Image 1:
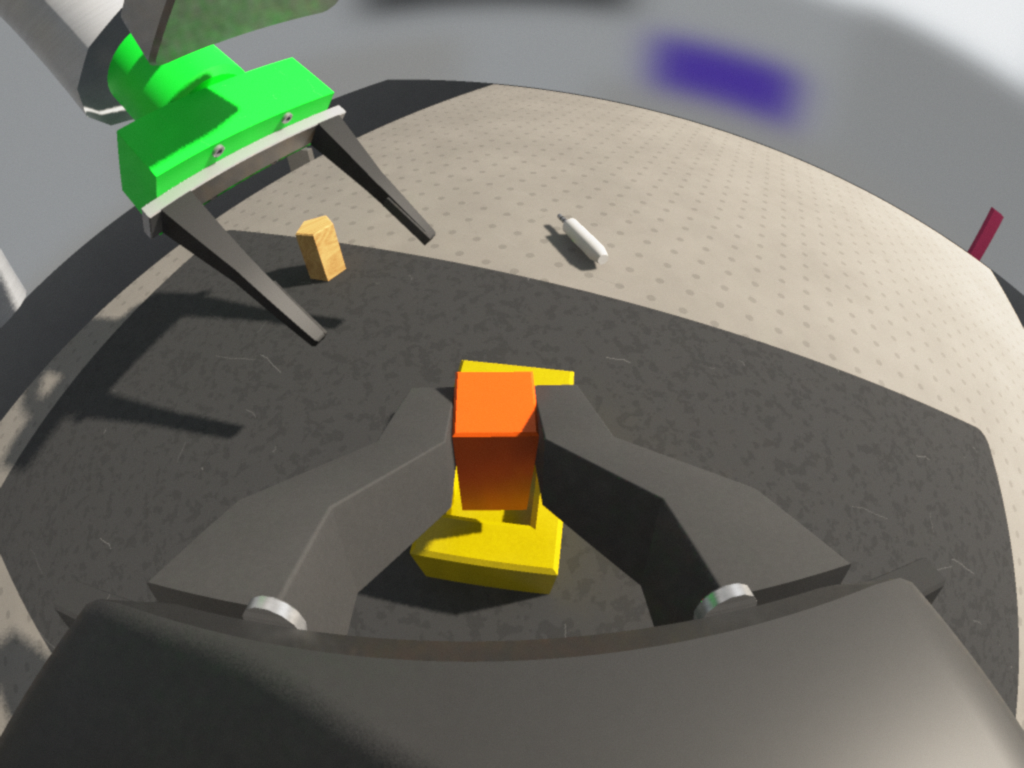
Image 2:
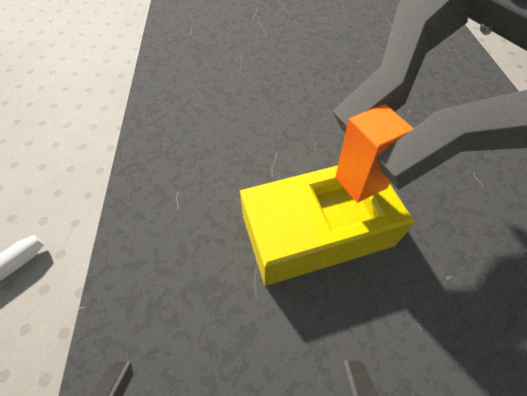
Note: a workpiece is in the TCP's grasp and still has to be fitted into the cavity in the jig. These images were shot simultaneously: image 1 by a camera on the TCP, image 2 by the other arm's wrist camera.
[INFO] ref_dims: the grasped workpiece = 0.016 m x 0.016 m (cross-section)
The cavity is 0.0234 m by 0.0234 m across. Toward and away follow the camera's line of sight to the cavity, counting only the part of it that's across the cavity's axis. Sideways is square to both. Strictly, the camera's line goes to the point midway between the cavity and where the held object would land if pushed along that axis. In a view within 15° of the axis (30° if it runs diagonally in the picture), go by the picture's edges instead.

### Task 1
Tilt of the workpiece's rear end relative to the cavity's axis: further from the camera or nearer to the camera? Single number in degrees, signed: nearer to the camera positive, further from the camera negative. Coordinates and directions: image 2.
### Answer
0
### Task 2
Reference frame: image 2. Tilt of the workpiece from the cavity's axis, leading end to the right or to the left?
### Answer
Right
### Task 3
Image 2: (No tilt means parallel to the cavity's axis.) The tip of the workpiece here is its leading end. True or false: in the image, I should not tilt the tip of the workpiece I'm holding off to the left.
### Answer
False
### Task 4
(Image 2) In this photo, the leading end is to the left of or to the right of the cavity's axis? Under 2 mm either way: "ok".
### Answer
Right
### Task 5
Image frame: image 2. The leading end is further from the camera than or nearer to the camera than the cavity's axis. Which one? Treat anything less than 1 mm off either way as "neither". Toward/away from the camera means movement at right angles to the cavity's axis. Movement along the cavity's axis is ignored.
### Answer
Further
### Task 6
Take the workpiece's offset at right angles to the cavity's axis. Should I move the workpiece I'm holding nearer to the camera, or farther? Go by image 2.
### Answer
I should move it nearer.
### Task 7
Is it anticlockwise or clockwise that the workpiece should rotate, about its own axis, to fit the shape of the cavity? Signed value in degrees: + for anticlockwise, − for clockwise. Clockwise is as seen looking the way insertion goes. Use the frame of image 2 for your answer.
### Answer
-10
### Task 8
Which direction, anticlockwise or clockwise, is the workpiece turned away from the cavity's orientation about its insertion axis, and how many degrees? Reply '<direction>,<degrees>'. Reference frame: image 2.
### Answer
anticlockwise,10
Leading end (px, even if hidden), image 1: x=493, y=483
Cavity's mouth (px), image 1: x=494, y=480
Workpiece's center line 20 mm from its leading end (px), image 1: x=494, y=441
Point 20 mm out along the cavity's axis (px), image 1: x=491, y=444
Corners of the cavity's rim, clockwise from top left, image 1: x=461, y=440, x=539, y=450, x=530, y=523, x=445, y=512
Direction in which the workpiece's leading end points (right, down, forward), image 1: [-0.03, 0.64, 0.77]
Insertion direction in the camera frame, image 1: [0.01, 0.62, 0.78]
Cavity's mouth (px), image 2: x=345, y=199
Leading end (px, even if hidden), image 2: x=360, y=183
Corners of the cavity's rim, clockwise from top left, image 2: x=312, y=186, x=357, y=174, x=381, y=214, x=333, y=228
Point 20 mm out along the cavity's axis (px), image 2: x=356, y=173
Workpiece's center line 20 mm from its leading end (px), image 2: x=371, y=152
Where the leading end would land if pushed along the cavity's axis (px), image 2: x=355, y=195
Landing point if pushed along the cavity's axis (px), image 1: x=494, y=497
